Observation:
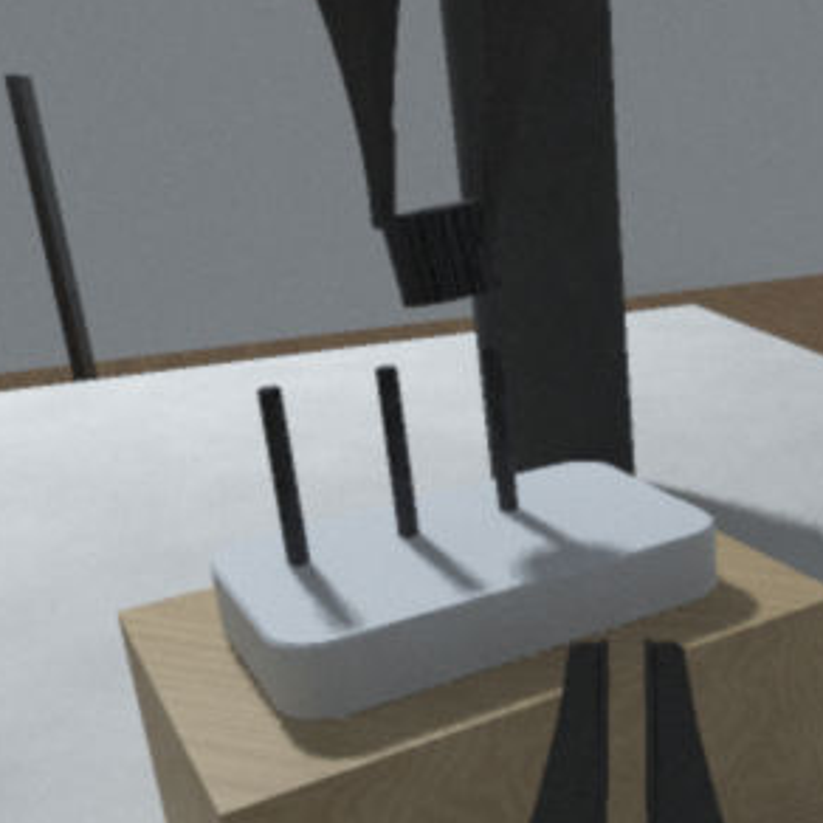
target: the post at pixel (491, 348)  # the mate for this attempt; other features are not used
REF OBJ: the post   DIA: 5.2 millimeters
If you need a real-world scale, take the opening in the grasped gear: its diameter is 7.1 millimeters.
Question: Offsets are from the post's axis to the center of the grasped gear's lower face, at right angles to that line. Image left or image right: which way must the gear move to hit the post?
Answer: Image right
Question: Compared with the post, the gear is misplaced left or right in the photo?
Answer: Left
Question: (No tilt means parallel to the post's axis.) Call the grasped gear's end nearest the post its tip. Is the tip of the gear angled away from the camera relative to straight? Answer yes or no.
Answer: no
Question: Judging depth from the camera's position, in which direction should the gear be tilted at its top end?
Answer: Toward the camera's position
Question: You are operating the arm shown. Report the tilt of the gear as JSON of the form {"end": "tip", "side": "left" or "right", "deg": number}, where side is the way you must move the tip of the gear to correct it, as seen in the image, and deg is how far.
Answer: {"end": "tip", "side": "left", "deg": 8.3}
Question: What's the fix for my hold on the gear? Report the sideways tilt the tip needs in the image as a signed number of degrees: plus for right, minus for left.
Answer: -8.3°
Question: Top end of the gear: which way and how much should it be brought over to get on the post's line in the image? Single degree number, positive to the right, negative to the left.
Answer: 8.3°
